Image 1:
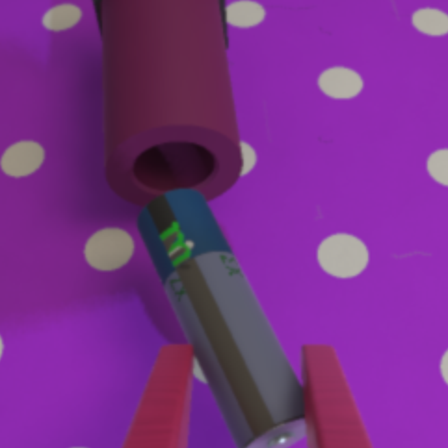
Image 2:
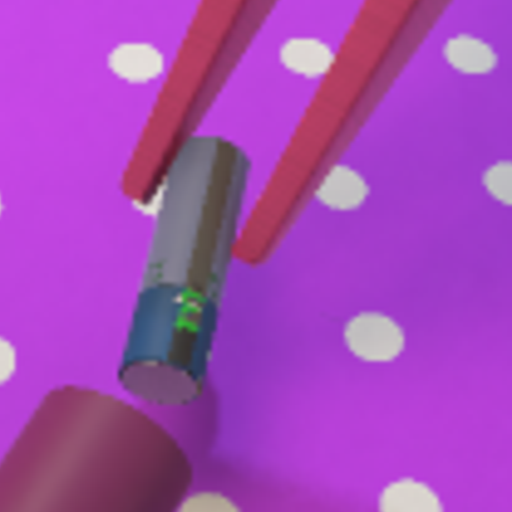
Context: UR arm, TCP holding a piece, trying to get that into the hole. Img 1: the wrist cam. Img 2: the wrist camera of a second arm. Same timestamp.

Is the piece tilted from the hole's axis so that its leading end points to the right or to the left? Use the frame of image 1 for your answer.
Left
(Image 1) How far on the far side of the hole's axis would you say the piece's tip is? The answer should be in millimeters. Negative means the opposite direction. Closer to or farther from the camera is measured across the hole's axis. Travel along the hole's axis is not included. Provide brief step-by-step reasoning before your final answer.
Image 1: leading end at (170, 212), hole at (174, 169)
Image 2: leading end at (159, 383), hole at (116, 443)
Let g be the gap along the axis, d the offset away from image 1's camera, and s the offset to the right in image 1
s ≈ -1.5 mm
In image 1 it looks 8.1 mm out along the axis: 0.79 g + 0.61 d = 8.1
In image 2 it looks 12.4 mm out along the axis: 0.89 g - 0.43 d - 0.13 s = 12.4
Solving: g = 12.4 mm, d = -2.8 mm
=> -2.8
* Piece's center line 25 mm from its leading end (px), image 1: (221, 316)
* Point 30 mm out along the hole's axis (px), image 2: (199, 314)
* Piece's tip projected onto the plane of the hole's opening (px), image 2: (124, 438)
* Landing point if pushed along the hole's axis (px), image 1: (166, 162)
